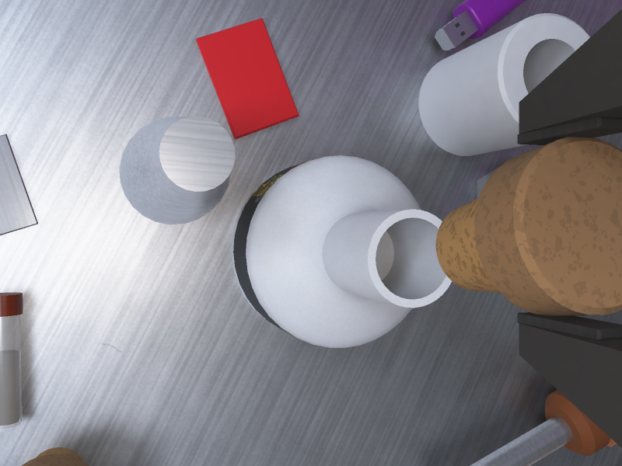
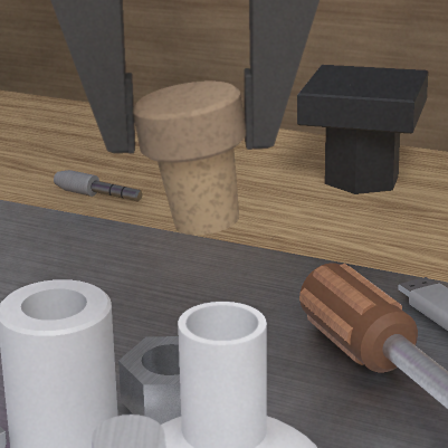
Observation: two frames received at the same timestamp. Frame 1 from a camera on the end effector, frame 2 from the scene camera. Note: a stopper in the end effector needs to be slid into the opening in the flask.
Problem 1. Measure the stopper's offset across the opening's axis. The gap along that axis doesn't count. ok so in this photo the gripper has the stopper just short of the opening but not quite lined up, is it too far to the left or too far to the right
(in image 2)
too far to the left
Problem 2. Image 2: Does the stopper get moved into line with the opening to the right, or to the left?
right
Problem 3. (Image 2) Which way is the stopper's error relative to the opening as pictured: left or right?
Left
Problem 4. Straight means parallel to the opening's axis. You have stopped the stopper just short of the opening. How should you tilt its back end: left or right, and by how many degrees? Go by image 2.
Right, 8°
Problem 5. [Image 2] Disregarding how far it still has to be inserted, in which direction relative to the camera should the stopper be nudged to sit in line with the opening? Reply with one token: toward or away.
away
